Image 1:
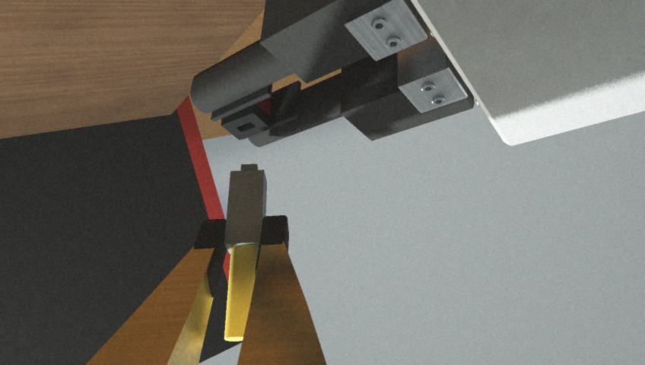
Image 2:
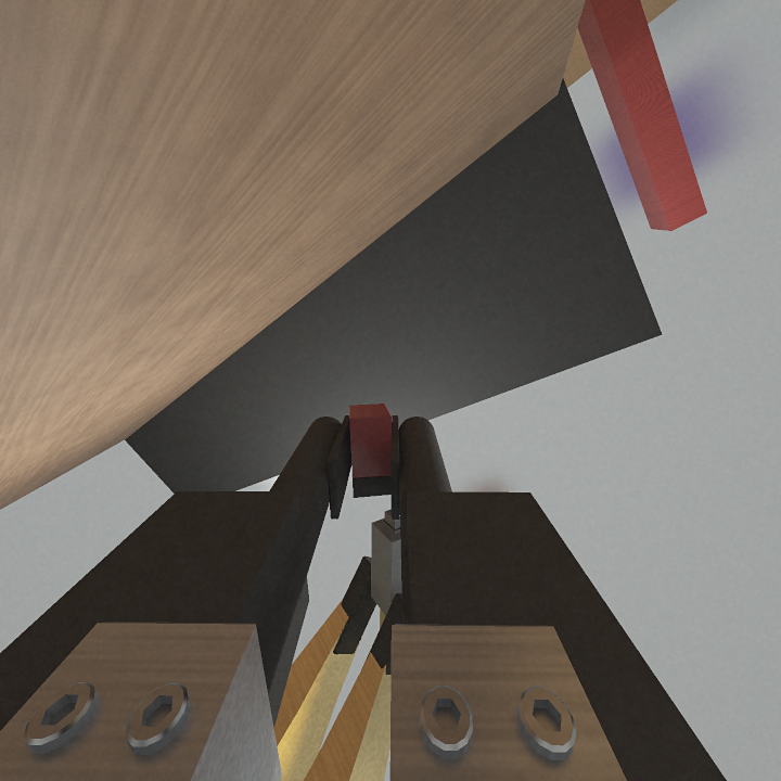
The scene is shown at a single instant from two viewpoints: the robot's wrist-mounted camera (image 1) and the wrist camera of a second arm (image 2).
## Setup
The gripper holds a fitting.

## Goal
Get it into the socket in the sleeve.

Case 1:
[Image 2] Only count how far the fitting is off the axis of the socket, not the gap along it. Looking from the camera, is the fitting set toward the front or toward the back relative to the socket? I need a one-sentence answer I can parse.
It is set toward the back.
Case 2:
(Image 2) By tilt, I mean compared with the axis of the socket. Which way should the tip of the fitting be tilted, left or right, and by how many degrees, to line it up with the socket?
Left, 2 degrees
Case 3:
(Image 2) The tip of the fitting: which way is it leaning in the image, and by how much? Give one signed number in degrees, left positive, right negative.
-2°
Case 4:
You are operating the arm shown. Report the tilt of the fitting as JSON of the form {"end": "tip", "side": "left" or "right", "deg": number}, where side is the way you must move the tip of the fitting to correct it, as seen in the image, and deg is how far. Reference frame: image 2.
{"end": "tip", "side": "left", "deg": 2}
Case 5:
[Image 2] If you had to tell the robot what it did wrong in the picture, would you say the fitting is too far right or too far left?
I'd say it's too far right.
